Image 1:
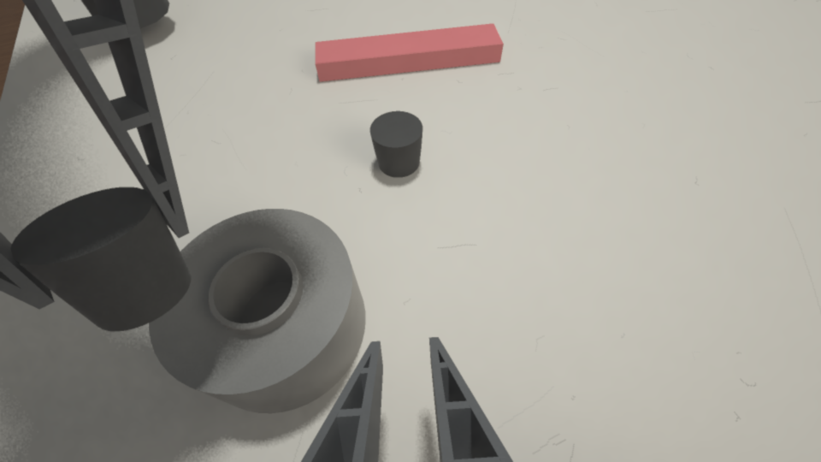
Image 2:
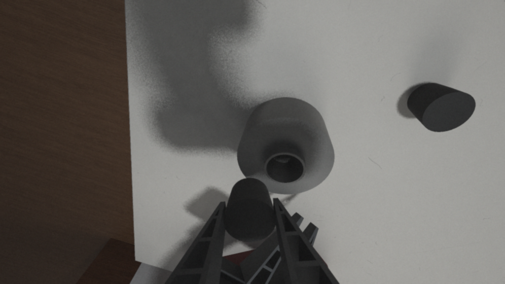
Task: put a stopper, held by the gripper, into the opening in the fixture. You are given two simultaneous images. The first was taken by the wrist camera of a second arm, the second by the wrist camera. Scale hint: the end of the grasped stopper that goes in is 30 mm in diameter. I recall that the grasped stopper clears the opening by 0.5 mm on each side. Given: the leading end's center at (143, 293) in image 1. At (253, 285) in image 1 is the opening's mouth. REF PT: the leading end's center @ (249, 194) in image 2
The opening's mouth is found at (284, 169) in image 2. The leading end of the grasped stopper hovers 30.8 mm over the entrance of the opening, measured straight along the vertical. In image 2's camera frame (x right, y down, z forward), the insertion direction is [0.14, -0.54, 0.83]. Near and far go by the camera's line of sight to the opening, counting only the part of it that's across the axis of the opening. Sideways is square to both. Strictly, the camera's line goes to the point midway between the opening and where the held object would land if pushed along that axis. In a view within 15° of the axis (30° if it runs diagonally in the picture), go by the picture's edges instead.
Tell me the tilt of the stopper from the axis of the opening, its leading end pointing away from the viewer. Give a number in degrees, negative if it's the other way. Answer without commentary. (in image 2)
+15

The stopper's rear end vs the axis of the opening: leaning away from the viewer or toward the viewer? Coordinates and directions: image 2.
toward

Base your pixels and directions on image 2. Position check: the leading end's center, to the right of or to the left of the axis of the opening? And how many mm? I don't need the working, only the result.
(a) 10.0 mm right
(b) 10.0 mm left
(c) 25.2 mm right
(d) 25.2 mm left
d

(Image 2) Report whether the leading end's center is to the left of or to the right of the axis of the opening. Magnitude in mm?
left, 25.2 mm

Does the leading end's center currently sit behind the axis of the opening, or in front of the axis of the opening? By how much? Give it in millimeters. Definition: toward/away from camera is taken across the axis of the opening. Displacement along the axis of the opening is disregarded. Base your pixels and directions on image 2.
behind, 1.4 mm

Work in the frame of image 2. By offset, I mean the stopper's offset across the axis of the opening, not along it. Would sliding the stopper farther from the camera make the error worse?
Yes

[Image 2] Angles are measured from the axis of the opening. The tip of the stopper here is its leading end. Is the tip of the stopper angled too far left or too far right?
Too far left

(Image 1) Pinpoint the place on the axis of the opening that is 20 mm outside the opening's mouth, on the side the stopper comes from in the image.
(232, 261)

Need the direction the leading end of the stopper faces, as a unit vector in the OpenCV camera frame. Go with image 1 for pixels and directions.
[0.08, 0.76, 0.64]

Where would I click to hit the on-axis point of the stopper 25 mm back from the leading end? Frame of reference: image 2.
(249, 217)

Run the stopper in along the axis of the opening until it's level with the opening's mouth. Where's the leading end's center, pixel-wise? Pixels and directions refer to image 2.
(254, 167)

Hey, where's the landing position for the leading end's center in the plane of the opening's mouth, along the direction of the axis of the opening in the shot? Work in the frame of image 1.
(194, 328)
